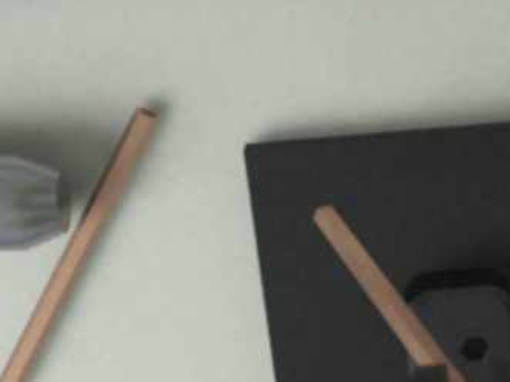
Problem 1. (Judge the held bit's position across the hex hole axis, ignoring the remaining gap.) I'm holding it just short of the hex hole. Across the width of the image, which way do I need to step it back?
To the right.
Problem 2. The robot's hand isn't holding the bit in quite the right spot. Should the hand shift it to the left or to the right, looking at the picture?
It should shift it to the right.
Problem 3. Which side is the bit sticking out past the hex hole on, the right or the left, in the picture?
left
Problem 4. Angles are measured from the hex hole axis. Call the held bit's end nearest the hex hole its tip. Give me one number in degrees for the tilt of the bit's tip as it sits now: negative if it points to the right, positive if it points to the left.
+17°
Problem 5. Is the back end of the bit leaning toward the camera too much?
No
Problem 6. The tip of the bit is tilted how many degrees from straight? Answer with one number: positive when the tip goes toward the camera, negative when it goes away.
+9°
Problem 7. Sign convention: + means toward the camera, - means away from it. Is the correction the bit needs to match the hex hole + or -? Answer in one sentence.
The correction is -.
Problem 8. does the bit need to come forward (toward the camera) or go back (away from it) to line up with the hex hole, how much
back, 29.3 mm
